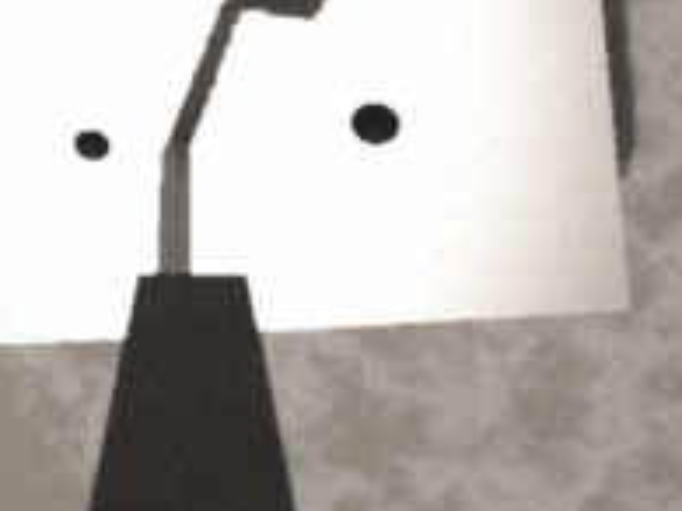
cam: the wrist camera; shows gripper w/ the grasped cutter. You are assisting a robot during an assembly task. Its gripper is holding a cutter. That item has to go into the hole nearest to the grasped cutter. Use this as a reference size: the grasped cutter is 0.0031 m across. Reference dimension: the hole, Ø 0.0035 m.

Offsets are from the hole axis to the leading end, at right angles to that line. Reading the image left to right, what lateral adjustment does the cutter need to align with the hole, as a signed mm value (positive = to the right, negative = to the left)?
-7.9 mm
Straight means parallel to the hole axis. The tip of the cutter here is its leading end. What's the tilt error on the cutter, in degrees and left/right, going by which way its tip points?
6° left
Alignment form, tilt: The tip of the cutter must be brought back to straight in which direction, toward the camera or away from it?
The tip must be brought back 6° toward the camera.
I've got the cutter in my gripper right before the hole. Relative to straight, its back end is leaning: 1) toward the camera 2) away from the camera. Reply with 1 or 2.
1
